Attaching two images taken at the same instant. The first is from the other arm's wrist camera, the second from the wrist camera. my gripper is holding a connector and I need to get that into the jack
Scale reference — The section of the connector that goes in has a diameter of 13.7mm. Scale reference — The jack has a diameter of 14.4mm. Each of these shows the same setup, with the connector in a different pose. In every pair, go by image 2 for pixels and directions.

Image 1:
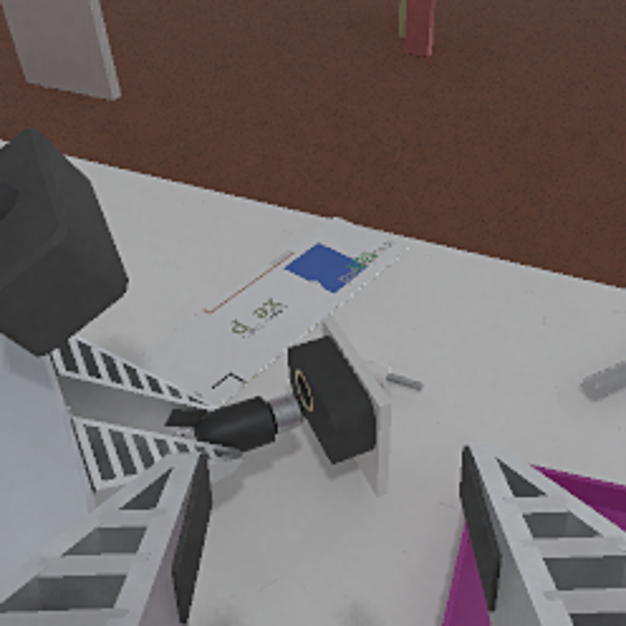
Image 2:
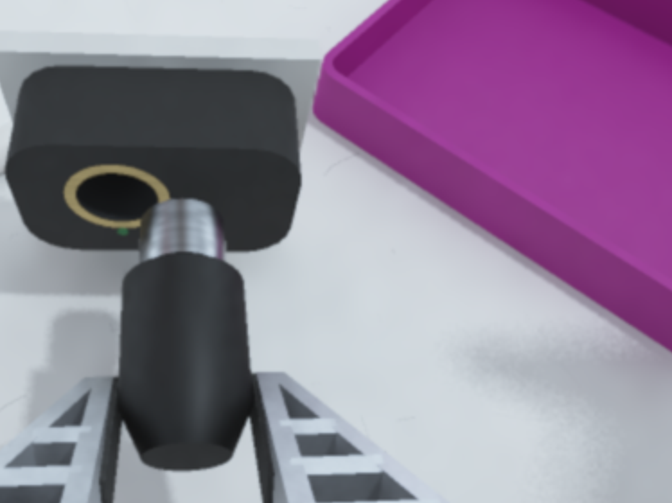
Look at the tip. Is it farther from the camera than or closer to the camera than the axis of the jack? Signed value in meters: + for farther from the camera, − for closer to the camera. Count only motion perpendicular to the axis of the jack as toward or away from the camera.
-0.005
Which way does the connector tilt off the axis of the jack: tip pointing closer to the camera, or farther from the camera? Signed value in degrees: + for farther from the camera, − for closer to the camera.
4
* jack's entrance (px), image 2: (117, 198)
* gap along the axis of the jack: 0.006 m

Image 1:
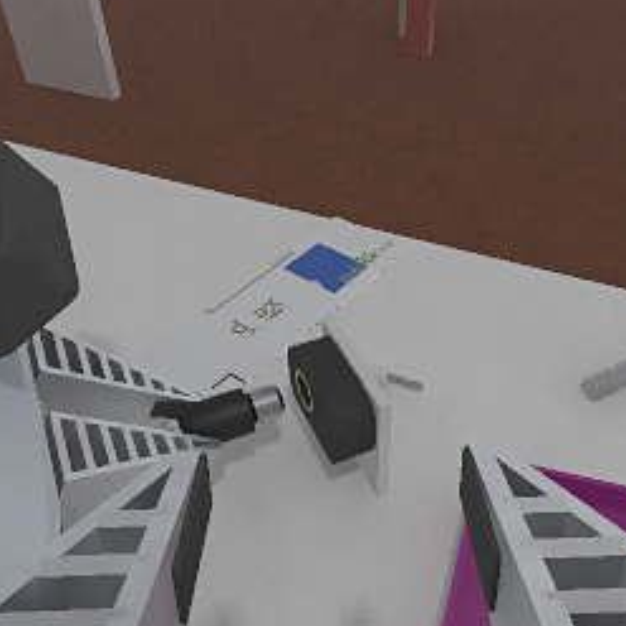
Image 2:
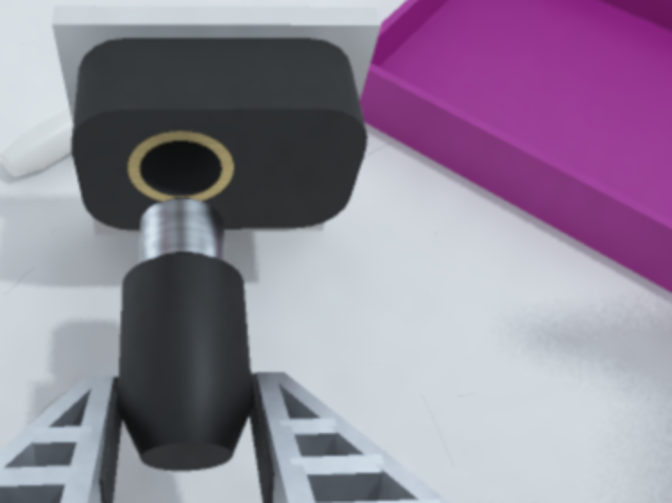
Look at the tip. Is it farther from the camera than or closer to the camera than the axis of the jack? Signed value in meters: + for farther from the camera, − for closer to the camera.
0.000
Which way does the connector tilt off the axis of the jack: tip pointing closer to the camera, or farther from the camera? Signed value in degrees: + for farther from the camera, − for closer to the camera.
0
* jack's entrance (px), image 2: (181, 169)
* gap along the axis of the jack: 0.010 m
